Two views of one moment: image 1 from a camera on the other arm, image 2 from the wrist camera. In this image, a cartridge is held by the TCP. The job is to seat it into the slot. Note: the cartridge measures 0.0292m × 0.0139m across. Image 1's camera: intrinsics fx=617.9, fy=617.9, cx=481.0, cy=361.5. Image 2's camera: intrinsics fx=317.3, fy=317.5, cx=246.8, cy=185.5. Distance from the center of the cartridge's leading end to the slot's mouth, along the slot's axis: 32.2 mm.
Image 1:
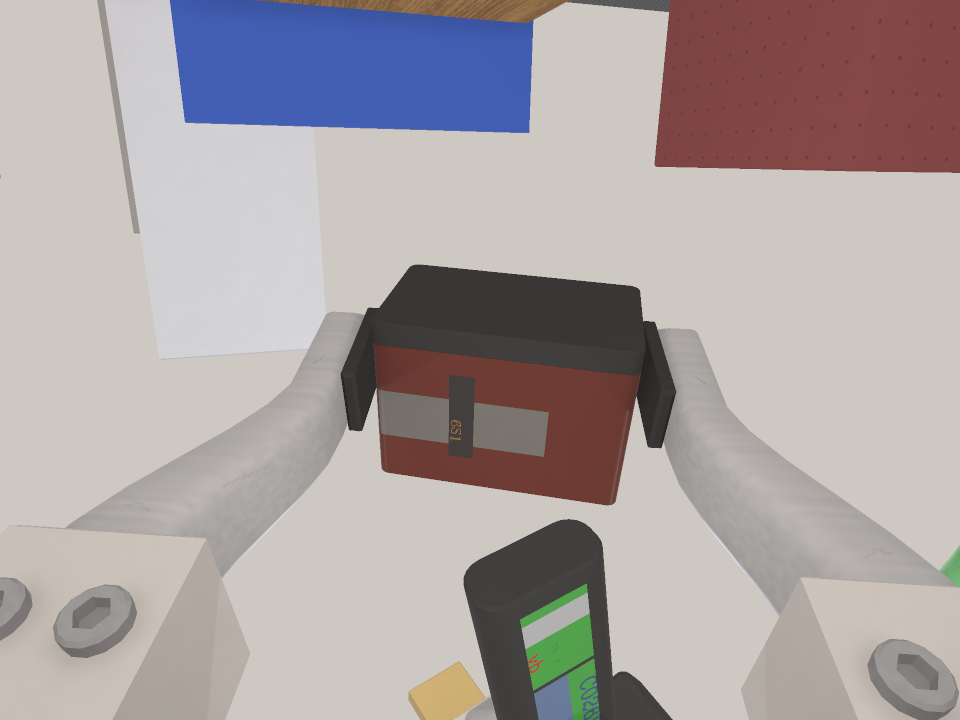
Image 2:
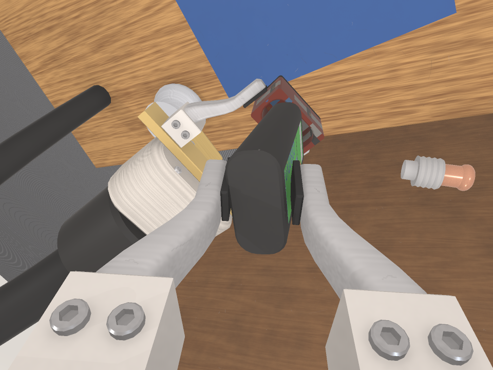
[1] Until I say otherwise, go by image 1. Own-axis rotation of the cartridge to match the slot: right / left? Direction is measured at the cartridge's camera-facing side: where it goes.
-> left
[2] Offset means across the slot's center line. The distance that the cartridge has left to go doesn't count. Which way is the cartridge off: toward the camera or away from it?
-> Away from the camera, 5.1 mm.
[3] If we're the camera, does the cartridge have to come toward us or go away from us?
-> toward us
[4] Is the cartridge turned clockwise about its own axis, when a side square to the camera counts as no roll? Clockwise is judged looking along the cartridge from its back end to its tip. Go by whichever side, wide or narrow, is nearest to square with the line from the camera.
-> yes
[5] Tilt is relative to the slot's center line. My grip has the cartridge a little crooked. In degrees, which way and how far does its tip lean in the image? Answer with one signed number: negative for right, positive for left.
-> 11°
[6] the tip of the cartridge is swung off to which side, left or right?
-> left
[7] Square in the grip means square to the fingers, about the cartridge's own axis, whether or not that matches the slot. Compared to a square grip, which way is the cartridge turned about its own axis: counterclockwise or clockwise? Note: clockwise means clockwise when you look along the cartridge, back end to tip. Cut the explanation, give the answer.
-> counterclockwise
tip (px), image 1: [533, 560]
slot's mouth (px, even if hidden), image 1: [504, 445]
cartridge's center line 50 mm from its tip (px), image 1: [556, 704]
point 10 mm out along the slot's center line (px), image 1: [501, 490]
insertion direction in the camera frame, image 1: [0.03, -0.86, -0.51]
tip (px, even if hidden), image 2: [286, 136]
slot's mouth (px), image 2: [287, 126]
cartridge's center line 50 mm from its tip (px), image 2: [267, 181]
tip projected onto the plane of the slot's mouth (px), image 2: [287, 110]
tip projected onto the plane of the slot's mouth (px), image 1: [547, 431]
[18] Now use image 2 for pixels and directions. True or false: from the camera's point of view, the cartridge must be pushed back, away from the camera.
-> True
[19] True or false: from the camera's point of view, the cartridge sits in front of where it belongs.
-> True
